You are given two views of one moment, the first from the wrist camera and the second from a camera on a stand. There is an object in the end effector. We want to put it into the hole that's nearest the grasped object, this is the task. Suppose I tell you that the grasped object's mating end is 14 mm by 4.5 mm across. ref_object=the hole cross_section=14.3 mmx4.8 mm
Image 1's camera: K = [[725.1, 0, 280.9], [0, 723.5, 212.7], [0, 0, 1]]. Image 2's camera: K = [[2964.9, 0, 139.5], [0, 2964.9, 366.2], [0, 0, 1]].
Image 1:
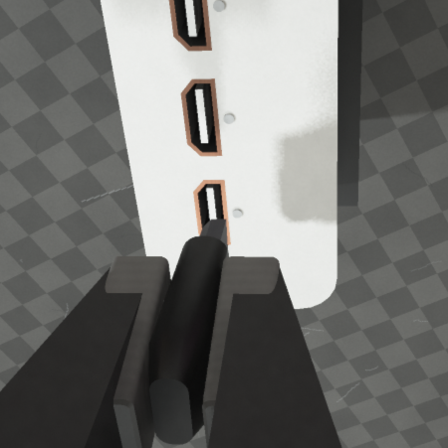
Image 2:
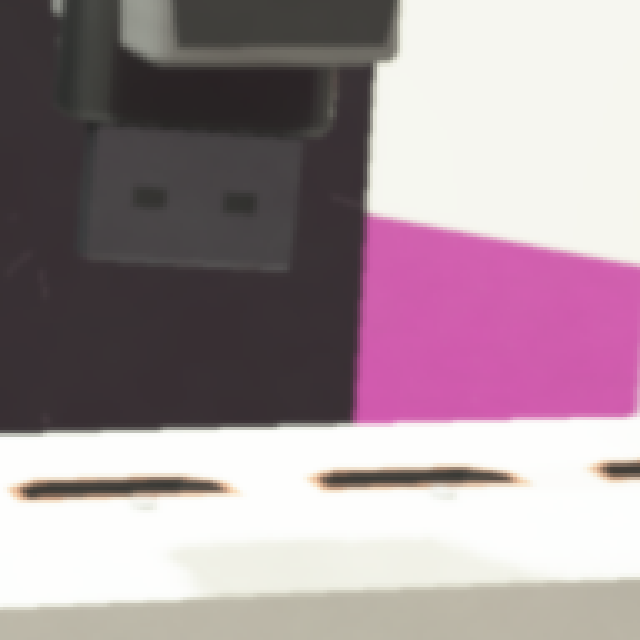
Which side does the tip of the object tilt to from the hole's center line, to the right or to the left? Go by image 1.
right
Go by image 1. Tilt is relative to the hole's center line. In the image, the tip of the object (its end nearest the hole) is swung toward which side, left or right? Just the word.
right
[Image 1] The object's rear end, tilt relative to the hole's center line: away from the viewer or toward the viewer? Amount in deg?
toward, 3 degrees
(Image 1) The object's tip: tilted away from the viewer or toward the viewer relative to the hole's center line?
away
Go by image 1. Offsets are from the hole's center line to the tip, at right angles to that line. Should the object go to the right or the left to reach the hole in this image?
The left
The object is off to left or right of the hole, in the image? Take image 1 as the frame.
Right
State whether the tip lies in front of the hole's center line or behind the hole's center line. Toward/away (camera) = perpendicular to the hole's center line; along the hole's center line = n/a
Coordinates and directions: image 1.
in front
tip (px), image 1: (216,250)
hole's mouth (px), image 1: (211,213)
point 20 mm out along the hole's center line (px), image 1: (199,274)
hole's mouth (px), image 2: (119,487)
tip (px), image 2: (178,260)
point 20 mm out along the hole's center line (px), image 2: (132,195)
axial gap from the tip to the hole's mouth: 16 mm
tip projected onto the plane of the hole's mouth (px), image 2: (167,497)
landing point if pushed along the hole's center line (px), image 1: (225,203)
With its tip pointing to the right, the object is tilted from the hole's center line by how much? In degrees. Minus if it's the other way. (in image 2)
-3
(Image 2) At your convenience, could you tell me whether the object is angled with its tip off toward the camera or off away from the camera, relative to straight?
Toward
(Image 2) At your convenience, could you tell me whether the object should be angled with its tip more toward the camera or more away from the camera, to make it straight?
Away
